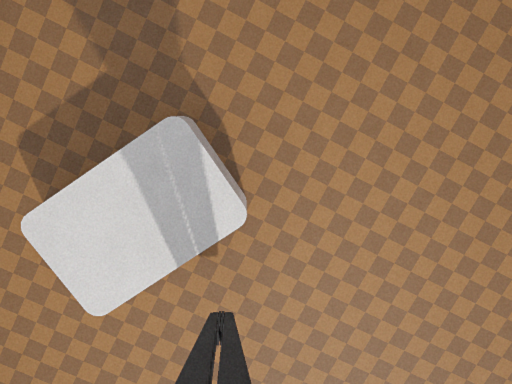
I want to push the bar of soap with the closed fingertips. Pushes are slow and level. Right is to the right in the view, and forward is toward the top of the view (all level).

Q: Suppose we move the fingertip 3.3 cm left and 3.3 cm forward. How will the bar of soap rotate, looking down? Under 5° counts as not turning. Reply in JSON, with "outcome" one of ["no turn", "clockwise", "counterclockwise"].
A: {"outcome": "clockwise"}

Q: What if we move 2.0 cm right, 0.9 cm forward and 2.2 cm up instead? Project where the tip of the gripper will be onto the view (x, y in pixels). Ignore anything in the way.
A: (271, 324)

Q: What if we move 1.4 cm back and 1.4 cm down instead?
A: (223, 330)

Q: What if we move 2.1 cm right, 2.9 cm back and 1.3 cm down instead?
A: (268, 358)
